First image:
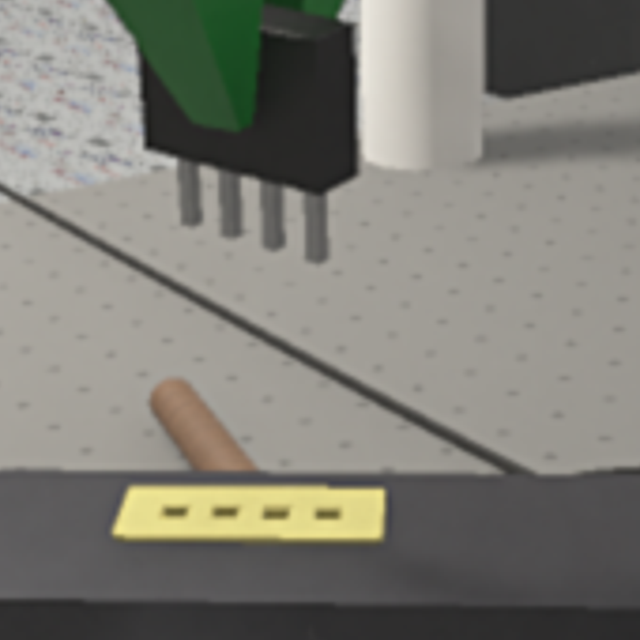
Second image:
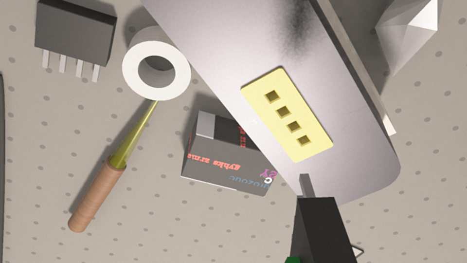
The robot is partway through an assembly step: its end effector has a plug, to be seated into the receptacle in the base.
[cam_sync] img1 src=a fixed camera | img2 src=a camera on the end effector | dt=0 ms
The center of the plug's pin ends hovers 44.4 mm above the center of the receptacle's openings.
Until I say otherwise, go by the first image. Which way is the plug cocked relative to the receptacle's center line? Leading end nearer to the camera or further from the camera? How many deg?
further, 5.3°
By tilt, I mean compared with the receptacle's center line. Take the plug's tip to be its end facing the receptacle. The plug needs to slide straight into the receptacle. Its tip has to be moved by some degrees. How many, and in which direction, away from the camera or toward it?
5.3 degrees, toward the camera.
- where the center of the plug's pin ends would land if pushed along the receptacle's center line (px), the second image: (286, 115)
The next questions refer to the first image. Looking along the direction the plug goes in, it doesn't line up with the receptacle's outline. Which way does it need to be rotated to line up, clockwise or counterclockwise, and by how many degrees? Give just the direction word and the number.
counterclockwise 33.9
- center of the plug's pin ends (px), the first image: (253, 241)
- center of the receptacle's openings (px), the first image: (251, 511)
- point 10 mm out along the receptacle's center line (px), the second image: (291, 136)
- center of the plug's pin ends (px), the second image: (299, 208)
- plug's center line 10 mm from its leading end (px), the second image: (306, 235)
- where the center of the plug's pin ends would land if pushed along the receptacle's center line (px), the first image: (263, 512)
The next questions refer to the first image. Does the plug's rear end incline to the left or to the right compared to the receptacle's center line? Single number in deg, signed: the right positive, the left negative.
-0.7
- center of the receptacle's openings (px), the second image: (288, 119)
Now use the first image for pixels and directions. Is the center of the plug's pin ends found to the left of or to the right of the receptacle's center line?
right
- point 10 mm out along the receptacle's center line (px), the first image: (249, 453)
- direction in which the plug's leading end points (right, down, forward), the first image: [0.03, 0.89, 0.45]
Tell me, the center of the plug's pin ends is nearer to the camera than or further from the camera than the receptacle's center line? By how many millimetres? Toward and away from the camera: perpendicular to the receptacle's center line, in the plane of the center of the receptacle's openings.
nearer, 0.3 mm
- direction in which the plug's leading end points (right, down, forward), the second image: [-0.06, -0.59, 0.81]
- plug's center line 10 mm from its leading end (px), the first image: (249, 178)
